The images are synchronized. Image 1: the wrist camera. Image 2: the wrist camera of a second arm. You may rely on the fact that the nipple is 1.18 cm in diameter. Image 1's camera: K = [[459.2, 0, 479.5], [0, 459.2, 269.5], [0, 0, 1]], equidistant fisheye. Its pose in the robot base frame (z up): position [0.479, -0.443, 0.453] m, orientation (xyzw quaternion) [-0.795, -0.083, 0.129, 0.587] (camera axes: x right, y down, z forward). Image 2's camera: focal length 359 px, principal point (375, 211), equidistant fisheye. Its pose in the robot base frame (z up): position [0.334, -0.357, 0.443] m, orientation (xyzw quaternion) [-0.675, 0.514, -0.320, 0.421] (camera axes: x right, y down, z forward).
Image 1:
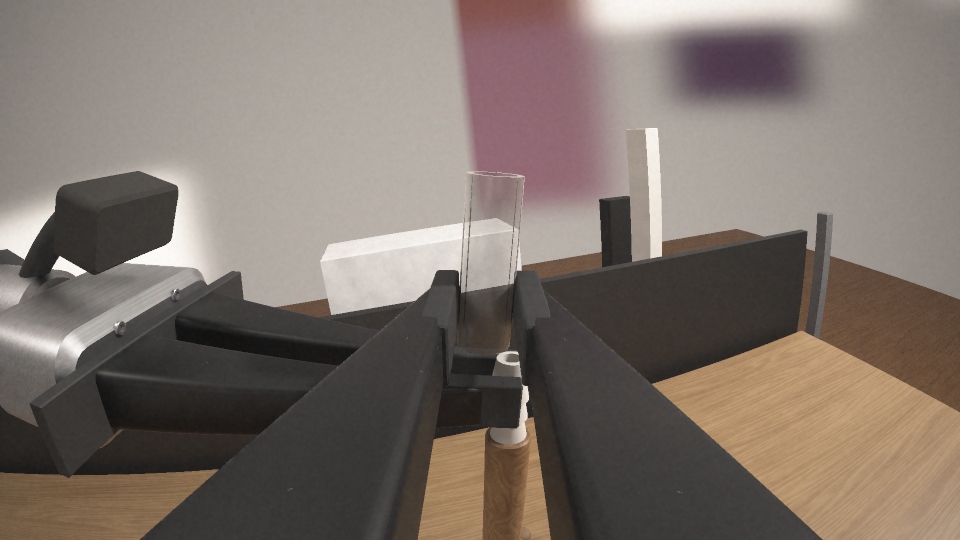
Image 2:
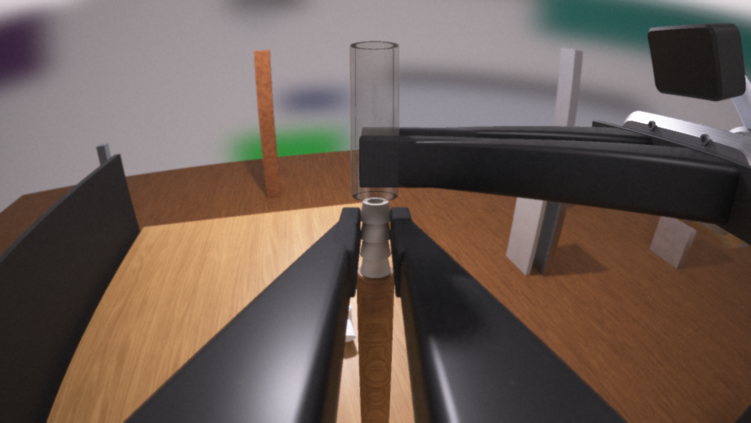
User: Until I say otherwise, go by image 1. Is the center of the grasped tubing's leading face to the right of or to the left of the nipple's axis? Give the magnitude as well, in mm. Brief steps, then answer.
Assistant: Leading end at (483, 343), nipple at (512, 358)
Gap along the axis ≈ 4.6 mm
Pushed straight on, it lands at (482, 357)
Its miss has a component of 29.3 px to the left
Scale that way ≈ 3.36 px/mm
Offset = 29.3 / 3.36 = 8.7 mm
Answer: 8.7 mm left
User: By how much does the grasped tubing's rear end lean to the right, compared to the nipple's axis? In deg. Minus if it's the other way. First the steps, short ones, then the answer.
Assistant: Leading end at (483, 343)
30 mm back along its center line: (490, 243)
If it were straight, that would be at (484, 243)
The difference has a component of 5.6 px to the right
At about 3.66 px/mm, that's 5.6 / 3.66 = 1.5 mm
Its rear end leans asin(1.5 / 30) = 3° that way, so its leading end points to the left
Answer: 3
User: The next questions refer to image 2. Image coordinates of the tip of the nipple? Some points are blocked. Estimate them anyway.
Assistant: (375, 201)
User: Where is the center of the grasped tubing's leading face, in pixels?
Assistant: (374, 196)
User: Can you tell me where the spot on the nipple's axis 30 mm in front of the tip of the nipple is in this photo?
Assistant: (375, 116)
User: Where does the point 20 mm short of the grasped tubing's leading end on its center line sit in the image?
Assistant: (374, 135)
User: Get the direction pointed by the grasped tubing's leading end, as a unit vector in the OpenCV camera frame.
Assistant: [0.00, 0.96, 0.28]
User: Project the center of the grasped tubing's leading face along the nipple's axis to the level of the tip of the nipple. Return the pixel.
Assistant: (374, 209)
